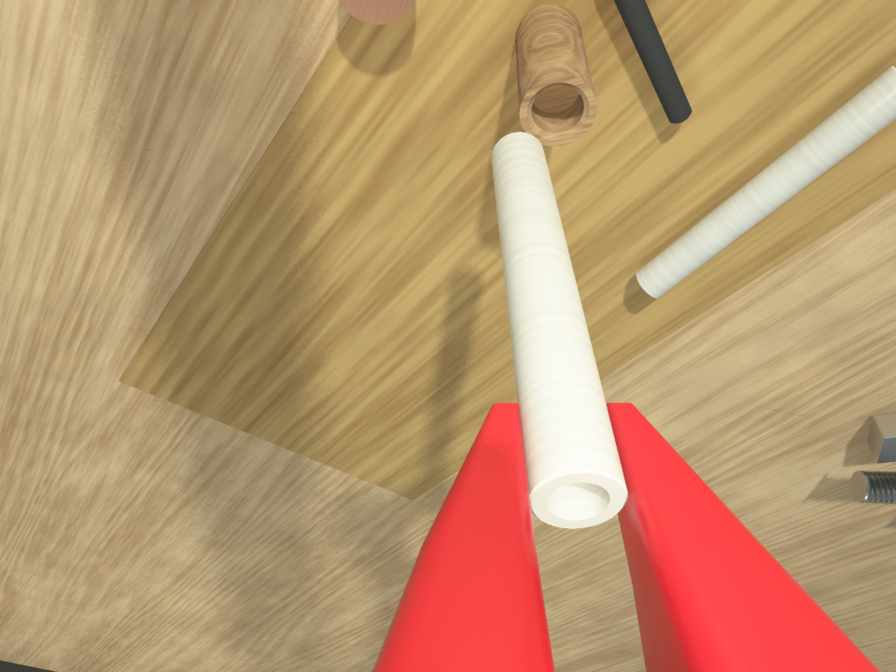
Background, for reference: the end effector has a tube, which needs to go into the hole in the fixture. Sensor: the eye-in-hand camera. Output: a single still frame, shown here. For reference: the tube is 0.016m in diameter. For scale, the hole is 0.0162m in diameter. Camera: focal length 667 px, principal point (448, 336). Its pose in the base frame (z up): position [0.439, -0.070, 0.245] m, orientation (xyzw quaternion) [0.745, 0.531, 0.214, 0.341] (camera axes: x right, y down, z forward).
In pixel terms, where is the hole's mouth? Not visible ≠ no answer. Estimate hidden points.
(557, 112)
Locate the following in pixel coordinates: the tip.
(517, 157)
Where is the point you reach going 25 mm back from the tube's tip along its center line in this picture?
(524, 198)
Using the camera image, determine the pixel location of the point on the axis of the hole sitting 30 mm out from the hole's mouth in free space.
(565, 167)
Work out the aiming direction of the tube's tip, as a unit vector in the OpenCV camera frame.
[0.00, -0.65, 0.76]
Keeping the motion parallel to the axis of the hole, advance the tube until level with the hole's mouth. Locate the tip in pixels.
(516, 131)
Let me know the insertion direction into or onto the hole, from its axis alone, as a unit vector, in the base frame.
[0.00, 0.00, -1.00]
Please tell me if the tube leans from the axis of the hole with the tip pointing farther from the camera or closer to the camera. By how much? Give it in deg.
6 degrees farther
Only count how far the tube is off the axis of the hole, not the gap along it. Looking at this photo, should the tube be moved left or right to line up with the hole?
It should be moved right.
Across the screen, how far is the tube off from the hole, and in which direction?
13.3 mm to the left
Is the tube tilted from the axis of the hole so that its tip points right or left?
left
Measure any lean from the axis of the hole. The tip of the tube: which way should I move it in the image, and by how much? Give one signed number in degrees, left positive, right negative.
-4°
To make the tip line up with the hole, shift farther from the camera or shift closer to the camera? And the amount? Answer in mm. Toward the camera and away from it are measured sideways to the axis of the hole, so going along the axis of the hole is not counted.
4.6 mm closer
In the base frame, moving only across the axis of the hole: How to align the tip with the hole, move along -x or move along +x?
-x
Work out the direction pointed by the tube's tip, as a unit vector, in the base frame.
[0.10, -0.08, -0.99]
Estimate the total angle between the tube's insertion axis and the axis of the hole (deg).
7
